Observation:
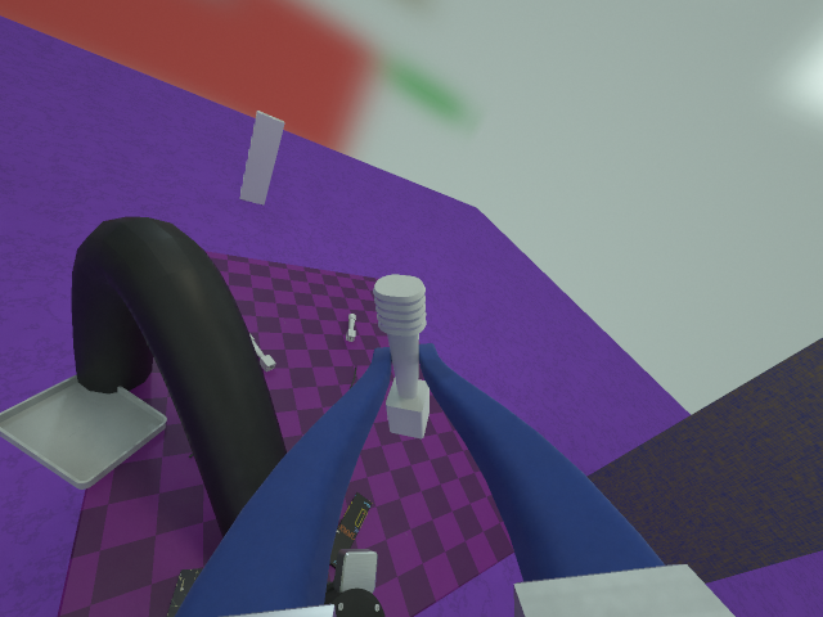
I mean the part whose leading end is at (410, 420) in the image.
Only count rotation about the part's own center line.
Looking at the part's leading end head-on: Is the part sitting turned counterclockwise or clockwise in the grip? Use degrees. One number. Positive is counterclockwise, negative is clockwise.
+18

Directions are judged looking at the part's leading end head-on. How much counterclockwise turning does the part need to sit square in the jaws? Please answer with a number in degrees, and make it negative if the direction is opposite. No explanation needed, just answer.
-18

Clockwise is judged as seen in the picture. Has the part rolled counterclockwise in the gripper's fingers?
No
